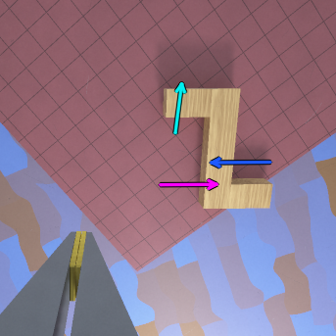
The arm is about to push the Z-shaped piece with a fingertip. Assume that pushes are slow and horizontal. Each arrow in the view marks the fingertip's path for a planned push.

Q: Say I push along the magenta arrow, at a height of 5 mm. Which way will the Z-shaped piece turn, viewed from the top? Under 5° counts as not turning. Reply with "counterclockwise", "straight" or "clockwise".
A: counterclockwise
